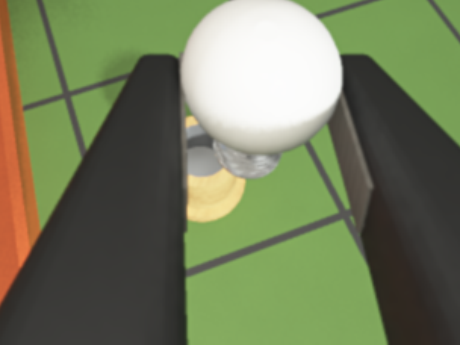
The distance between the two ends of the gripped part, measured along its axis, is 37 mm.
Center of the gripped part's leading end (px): (247, 148)
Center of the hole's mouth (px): (201, 150)
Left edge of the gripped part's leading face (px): (214, 145)
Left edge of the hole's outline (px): (172, 147)
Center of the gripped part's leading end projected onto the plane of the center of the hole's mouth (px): (237, 228)
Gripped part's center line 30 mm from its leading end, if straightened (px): (260, 51)
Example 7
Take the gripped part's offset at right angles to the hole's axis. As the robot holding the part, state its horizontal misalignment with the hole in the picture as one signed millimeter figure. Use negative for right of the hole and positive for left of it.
-9.2 mm
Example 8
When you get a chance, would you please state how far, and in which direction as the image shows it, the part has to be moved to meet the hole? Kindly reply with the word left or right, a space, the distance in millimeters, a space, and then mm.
left 9.2 mm
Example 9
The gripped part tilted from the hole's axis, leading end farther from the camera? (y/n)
Yes
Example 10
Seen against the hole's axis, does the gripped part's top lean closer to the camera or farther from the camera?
Closer
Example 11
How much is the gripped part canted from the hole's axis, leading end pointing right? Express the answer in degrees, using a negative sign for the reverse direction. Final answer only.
-1
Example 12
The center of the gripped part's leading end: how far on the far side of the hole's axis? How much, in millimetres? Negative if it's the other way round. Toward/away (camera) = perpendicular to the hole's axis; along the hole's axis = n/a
-17.5
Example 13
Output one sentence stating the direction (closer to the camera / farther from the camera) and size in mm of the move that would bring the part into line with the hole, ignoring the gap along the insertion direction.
Move it 17.5 mm farther from the camera.
